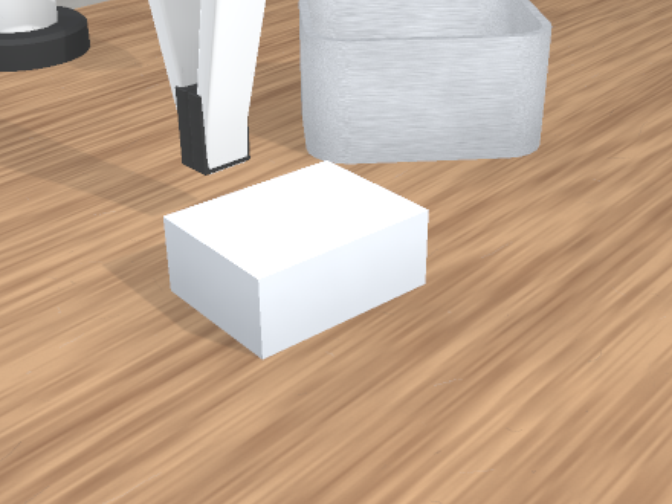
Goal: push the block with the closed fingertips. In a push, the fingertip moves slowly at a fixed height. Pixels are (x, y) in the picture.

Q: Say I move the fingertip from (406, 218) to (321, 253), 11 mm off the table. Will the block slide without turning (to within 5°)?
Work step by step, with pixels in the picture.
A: In the picture, it goes mostly left.
The center of mass is at (297, 250). Projected to the push's height, it's at (297, 263).
The push's line passes through the center of mass.
Pushing left, through the center of mass, slides it with almost no turn.
Answer: Yes
